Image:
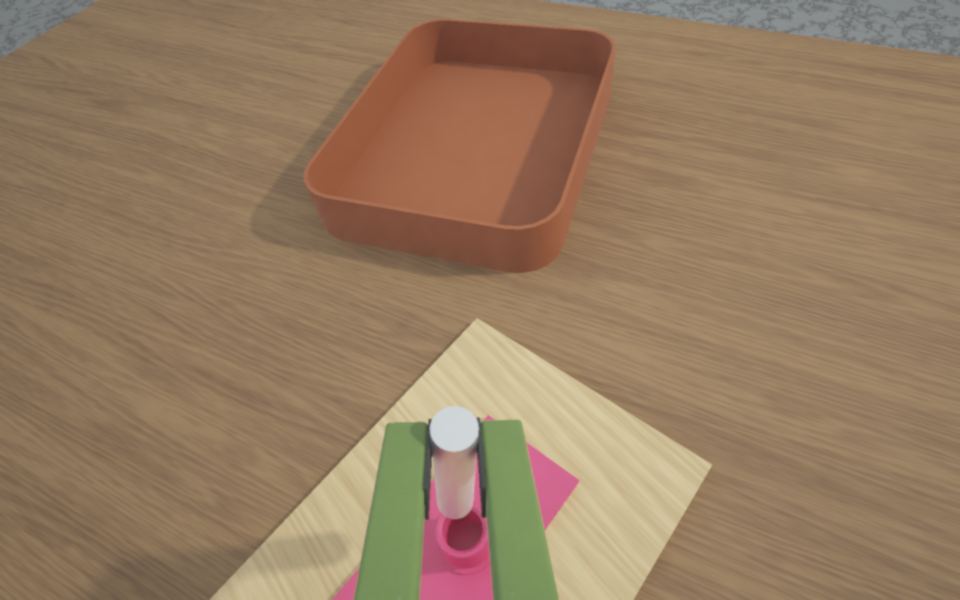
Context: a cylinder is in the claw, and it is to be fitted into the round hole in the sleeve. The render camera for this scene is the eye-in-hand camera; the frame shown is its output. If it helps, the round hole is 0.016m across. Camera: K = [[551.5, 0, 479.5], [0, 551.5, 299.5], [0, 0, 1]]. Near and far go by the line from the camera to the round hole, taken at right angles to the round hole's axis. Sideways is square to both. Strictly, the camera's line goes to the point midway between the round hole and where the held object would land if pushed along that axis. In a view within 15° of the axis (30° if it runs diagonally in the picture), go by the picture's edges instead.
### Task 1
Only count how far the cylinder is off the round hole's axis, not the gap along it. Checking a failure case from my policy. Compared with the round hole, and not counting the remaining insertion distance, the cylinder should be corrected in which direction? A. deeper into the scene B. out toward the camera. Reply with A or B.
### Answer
B
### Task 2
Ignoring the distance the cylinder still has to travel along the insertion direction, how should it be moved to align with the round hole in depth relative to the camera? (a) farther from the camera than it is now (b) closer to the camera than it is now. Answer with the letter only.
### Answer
b
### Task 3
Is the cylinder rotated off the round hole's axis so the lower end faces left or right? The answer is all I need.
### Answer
left
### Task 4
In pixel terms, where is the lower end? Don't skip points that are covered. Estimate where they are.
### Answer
(455, 500)
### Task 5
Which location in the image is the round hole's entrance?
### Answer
(462, 528)
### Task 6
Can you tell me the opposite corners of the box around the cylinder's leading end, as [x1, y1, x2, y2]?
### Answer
[437, 482, 473, 518]
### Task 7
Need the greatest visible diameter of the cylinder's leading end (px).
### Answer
37
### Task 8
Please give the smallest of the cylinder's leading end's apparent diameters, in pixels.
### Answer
36
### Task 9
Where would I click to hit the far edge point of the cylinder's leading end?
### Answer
(448, 483)
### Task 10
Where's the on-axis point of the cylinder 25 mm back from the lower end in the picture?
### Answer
(454, 476)
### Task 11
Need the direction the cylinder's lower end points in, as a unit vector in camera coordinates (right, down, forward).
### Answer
[-0.03, 0.60, 0.80]
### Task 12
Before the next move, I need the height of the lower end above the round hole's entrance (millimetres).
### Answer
21
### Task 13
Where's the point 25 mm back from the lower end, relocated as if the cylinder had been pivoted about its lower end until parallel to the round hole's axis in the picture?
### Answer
(445, 476)
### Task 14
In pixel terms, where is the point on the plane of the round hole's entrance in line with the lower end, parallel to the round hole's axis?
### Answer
(462, 516)
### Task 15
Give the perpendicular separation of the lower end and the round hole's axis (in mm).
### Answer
4
